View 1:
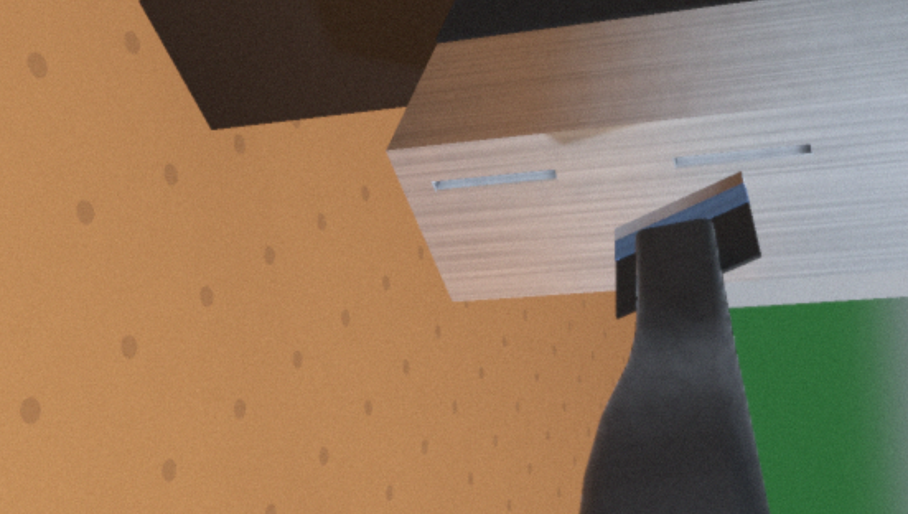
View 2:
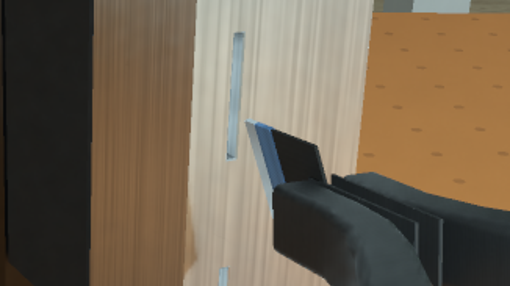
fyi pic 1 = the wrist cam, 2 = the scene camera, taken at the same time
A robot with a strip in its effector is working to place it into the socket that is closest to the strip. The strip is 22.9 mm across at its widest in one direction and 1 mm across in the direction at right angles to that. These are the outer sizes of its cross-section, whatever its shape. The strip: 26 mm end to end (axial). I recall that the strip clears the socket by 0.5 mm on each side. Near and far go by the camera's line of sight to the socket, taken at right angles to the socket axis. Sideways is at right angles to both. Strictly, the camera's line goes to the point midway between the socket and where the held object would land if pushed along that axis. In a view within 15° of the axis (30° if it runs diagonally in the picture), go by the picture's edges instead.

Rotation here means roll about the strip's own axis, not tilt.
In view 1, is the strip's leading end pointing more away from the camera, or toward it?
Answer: Away
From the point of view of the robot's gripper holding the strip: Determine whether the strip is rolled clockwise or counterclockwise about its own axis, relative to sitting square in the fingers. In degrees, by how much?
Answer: Counterclockwise, 15°
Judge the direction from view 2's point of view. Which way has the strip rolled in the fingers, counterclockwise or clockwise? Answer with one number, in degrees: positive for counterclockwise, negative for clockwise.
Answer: +15
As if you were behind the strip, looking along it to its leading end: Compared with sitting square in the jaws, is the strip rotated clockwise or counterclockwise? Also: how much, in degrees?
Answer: Counterclockwise, 15°
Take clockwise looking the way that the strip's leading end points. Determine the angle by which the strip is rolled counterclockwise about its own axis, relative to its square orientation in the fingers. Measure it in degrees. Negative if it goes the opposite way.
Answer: +15
